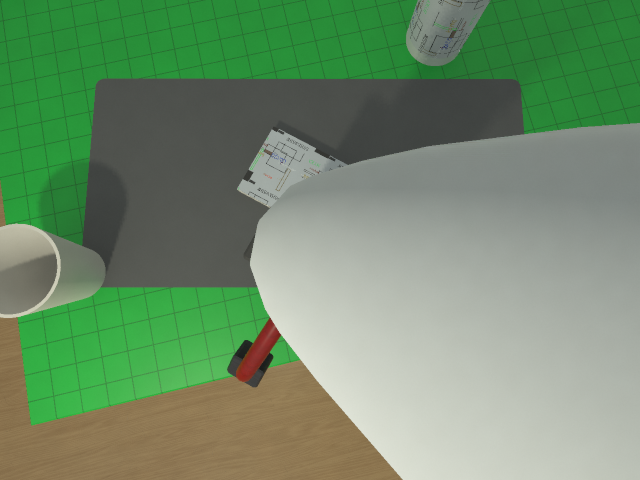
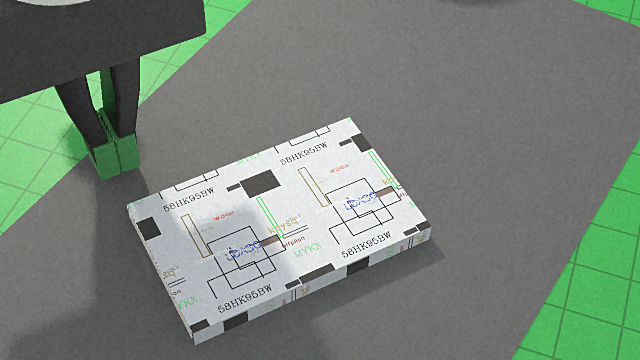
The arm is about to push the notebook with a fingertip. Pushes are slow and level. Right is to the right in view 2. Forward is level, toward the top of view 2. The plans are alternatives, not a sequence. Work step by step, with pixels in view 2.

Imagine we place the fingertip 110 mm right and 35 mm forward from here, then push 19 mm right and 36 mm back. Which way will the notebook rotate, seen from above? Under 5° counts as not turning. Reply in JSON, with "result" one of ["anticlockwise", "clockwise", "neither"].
Center of mass: [278, 222]
Path: [314, 111] to [349, 160]
Looking along the push, its line passes 53 mm left of the center of mass.
Pushing on the left turns it clockwise.
Answer: {"result": "clockwise"}

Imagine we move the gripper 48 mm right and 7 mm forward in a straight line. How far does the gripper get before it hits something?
Path of the gripper's tip: [113, 156] to [201, 148]
Height above the table: 7 mm to 7 mm
Nothing is in the way.
Answer: All the way

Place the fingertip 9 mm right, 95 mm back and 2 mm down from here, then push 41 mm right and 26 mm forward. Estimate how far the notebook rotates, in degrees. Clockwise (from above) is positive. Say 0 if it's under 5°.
Center of mass: [278, 222]
Path: [105, 310] to [195, 266]
Looking along the push, its line passes 1 mm right of the center of mass.
That leaves almost no lever to turn it.
Answer: 0
